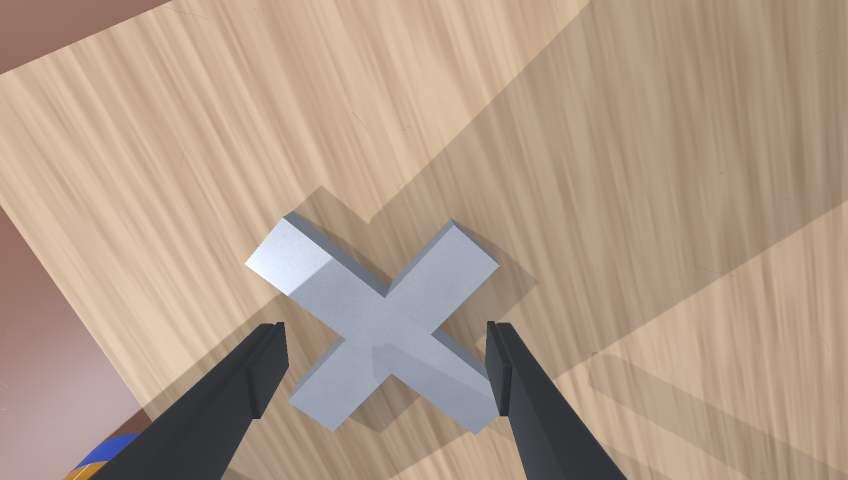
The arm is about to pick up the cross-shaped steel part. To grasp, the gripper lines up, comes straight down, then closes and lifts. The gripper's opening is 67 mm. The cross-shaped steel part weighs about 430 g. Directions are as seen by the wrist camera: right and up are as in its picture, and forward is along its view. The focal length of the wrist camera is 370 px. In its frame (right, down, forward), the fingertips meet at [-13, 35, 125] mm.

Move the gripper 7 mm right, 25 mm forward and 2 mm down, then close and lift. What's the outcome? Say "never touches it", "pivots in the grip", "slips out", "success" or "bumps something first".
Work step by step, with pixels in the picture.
Open fingertips: [327, 332] and [493, 332]
Their height above the table: 9 mm
Way in: a finger hits the cross-shaped steel part at [324, 321].
Answer: bumps something first

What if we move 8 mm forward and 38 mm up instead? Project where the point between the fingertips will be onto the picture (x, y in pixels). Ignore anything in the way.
[389, 232]

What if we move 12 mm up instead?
[387, 308]
